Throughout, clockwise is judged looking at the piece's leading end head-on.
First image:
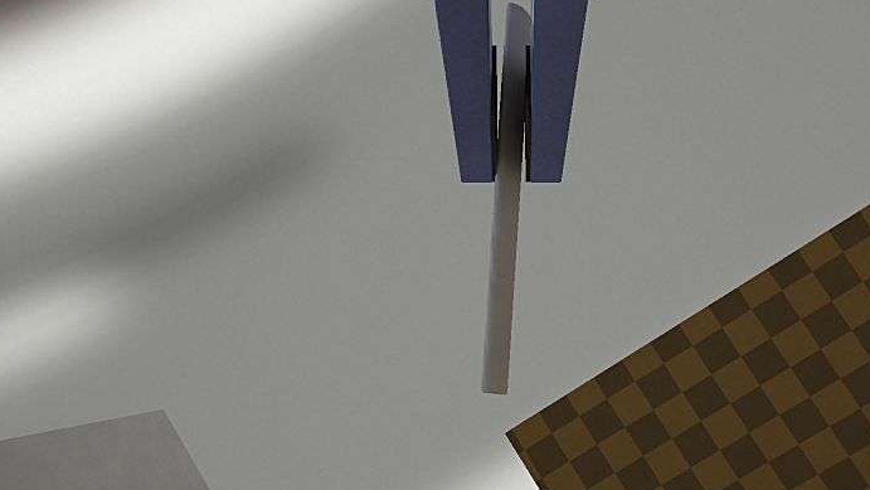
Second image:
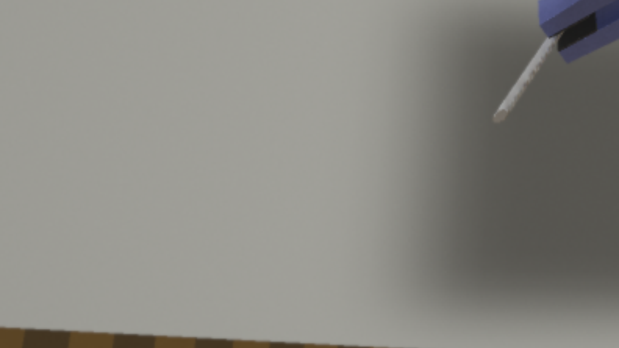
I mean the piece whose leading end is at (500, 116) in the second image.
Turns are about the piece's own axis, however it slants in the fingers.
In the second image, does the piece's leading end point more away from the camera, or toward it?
Toward

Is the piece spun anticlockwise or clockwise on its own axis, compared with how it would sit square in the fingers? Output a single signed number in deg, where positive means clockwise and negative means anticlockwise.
-23
